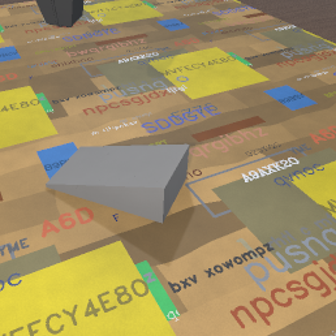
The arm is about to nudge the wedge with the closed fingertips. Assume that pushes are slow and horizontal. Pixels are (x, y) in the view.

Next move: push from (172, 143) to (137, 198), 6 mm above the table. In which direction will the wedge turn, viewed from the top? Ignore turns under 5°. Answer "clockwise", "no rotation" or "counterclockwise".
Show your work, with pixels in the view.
In the view, it goes mostly down.
The center of mass is at (132, 175). Projected to the push's height, it's at (132, 180).
The push's line passes right of the center of mass.
Pushing down, right of the center of mass, turns it clockwise.
Answer: clockwise
